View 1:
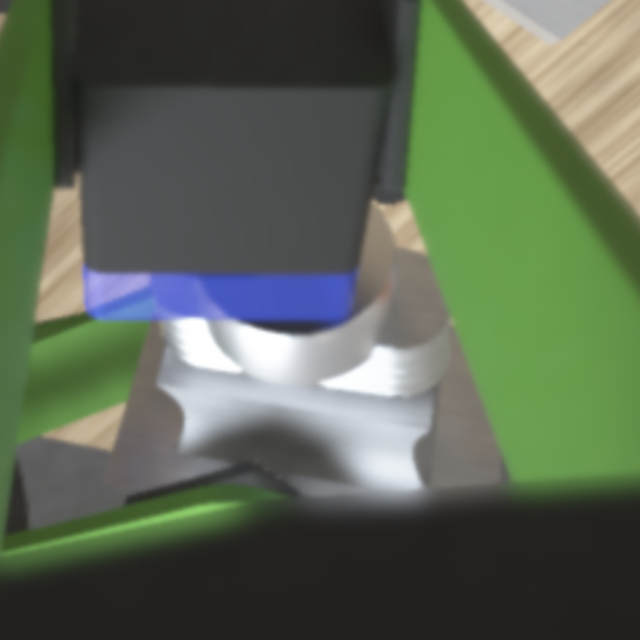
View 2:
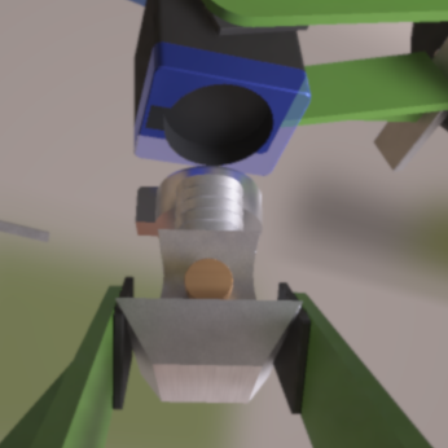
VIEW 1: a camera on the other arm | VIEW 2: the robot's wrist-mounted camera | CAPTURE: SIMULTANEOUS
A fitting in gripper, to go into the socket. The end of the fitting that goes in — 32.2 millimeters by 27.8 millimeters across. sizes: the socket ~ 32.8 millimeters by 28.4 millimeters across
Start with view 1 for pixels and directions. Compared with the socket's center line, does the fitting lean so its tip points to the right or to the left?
left
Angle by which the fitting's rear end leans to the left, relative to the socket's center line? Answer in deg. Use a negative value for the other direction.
-8.2
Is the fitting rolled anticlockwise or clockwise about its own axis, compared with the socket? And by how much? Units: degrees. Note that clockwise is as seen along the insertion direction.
anticlockwise, 15.0°
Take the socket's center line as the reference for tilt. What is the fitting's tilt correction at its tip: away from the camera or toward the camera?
The tip needs 3.1° away from the camera.
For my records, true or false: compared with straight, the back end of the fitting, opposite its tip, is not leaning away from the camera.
False
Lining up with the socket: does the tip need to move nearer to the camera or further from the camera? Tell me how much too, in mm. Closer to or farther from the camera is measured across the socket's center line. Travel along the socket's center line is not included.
nearer, 1.9 mm
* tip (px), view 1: (293, 249)
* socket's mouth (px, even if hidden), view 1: (213, 187)
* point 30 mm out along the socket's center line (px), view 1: (205, 327)
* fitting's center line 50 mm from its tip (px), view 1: (313, 434)
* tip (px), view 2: (208, 194)
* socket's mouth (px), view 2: (218, 128)
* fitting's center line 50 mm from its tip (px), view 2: (206, 380)
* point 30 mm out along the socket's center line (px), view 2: (228, 221)
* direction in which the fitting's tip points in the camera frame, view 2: [0.02, -0.93, 0.37]
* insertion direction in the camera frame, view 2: [-0.06, -0.87, 0.49]
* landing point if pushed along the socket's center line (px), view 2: (205, 157)
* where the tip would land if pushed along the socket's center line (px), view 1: (301, 185)
